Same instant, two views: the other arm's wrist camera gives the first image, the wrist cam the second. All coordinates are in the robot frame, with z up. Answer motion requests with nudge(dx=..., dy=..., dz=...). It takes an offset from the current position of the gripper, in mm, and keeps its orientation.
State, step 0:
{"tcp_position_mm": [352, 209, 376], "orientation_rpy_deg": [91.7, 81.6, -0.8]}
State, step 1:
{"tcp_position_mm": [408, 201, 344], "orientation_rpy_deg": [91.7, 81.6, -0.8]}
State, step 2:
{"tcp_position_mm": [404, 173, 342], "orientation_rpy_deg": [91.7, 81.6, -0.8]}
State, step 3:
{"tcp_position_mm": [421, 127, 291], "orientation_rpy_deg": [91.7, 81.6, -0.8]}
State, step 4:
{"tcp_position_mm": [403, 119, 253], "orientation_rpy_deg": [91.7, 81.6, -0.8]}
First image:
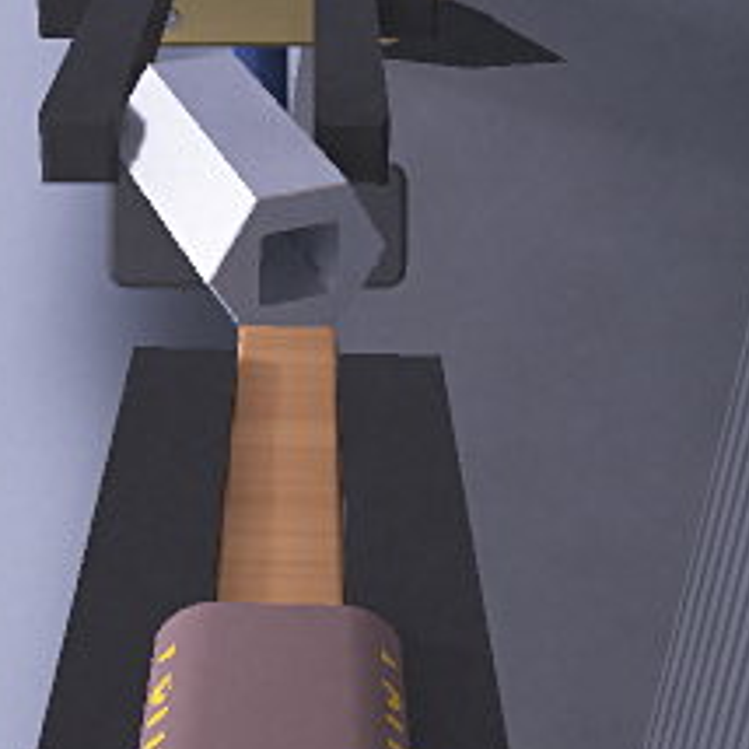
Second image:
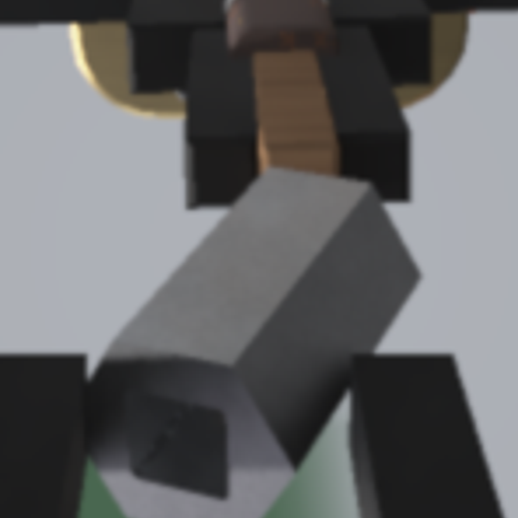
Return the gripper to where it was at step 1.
nudge(dx=5, dy=82, dz=91)
